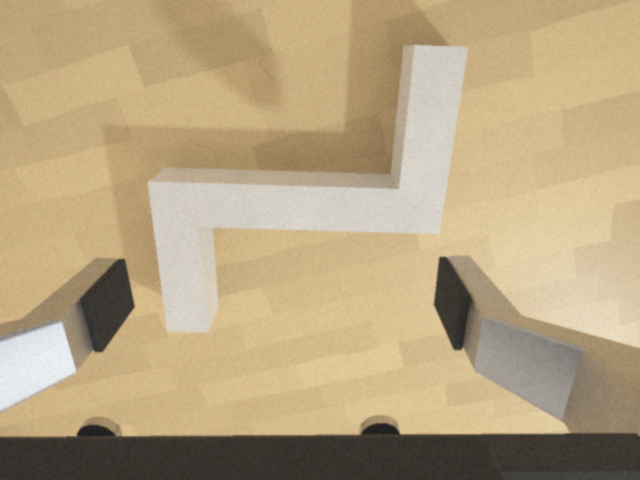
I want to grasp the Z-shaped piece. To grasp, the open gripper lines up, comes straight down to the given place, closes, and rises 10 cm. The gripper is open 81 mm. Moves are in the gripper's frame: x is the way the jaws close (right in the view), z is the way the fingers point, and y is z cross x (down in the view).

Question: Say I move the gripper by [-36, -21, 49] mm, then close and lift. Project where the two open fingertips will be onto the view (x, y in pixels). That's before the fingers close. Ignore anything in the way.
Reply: [72, 163] and [304, 161]

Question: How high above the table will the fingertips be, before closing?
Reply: 5 mm

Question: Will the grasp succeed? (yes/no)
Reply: no

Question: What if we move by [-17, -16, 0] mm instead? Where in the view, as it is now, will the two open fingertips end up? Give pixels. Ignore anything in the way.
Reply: [53, 229] and [375, 227]

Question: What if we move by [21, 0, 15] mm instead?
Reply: [221, 257] and [493, 255]

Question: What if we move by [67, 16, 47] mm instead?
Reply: [363, 256] and [577, 255]
